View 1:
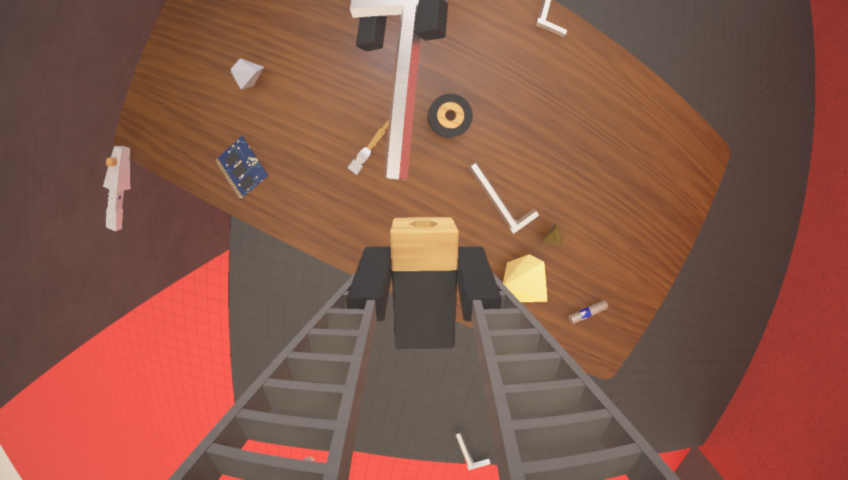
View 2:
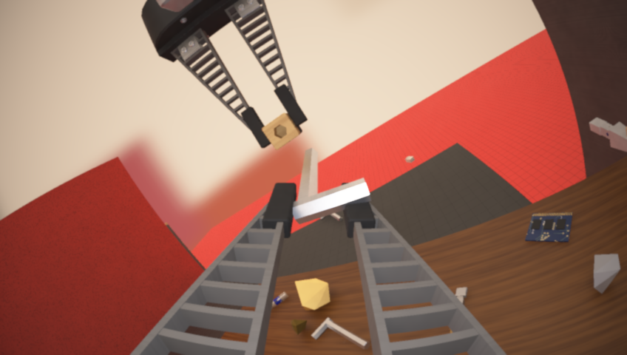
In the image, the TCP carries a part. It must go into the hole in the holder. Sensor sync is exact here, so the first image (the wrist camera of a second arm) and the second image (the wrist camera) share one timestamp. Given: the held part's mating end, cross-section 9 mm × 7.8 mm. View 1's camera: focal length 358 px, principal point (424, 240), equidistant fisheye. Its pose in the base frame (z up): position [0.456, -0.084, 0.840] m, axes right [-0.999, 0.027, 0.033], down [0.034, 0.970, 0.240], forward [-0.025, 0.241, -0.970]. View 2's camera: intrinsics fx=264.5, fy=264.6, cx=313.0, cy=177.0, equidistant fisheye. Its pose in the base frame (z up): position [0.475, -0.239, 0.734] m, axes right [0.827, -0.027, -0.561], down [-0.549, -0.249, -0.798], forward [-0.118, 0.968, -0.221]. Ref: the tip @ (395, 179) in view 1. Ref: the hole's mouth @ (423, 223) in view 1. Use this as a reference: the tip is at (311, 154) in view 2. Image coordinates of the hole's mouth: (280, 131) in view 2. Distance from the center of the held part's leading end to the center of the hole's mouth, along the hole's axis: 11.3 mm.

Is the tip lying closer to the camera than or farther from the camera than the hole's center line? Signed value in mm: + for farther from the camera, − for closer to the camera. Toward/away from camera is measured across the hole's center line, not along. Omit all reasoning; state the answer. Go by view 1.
23.2
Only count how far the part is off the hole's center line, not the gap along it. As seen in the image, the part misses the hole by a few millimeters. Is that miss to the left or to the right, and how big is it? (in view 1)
To the left, 9.2 mm
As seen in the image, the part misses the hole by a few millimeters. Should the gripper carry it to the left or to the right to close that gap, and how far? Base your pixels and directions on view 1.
To the right, 9.2 mm
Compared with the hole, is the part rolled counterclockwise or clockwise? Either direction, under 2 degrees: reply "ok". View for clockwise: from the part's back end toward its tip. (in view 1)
clockwise
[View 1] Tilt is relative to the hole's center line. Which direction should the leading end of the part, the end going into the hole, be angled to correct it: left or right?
right
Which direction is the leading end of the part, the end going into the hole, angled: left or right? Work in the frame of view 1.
left
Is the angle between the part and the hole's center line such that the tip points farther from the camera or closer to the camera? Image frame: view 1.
closer
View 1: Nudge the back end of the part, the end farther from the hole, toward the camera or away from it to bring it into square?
Toward the camera
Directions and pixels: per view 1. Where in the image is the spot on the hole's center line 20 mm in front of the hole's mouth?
(423, 158)
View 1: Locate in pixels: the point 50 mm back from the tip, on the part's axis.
(407, 49)
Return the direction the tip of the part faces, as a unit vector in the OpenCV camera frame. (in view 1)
[-0.09, 0.99, 0.14]
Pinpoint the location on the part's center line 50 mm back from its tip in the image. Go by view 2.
(308, 187)
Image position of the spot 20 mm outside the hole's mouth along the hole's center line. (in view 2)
(275, 133)
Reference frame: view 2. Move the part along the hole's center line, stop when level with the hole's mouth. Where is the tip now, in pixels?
(311, 151)
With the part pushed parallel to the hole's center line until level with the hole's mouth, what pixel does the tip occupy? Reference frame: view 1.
(396, 209)
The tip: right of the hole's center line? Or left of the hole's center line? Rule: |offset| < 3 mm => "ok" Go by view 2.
right
